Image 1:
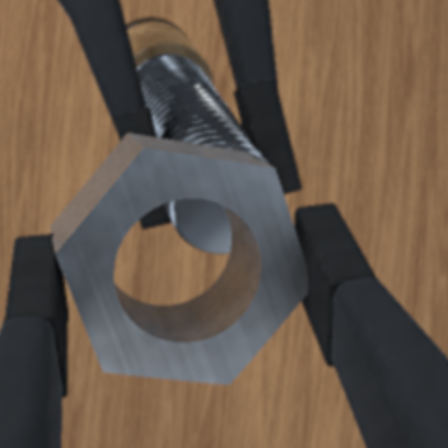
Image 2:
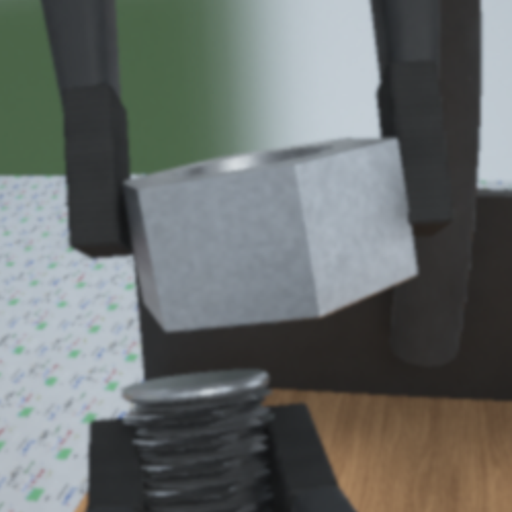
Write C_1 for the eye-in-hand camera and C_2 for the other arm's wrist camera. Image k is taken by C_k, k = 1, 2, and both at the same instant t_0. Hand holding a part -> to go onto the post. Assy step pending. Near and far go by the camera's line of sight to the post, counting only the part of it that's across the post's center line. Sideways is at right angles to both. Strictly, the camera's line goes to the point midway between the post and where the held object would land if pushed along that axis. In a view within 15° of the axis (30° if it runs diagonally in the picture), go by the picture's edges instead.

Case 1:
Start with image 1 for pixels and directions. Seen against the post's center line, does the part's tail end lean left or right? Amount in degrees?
right, 6 deg
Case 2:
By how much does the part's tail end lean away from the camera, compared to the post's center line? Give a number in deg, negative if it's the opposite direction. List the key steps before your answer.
Leading end at (167, 242)
20 mm back along its center line: (188, 271)
If it were straight, that would be at (184, 294)
The difference has a component of 18.4 px towards the camera
At about 5.18 px/mm, that's 18.4 / 5.18 = 3.6 mm
Its tail end leans asin(3.6 / 20) = 10° that way, so its leading end points away from the camera
So: -10
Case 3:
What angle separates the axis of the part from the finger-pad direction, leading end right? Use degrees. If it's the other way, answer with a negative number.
-6
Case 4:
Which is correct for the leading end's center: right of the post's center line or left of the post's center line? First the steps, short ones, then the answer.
Leading end at (167, 242), post at (226, 205)
Gap along the axis ≈ 12.1 mm
Pushed straight on, it lands at (158, 216)
Its miss has a component of 67.4 px left
Scale that way ≈ 4.98 px/mm
Offset = 67.4 / 4.98 = 13.5 mm
So: left
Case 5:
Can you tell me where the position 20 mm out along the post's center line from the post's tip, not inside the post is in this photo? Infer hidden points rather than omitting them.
(249, 248)
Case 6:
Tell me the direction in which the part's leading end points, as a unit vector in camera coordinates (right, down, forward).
[-0.12, -0.09, 0.99]
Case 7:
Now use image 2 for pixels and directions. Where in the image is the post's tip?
(194, 379)
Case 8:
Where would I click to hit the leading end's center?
(275, 291)
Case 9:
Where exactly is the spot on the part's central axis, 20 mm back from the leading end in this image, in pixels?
(252, 163)
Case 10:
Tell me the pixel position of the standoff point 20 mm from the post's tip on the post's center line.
(179, 251)
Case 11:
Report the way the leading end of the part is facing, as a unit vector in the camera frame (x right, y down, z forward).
[0.19, 0.97, 0.17]
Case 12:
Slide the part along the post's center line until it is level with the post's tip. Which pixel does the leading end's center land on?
(284, 369)
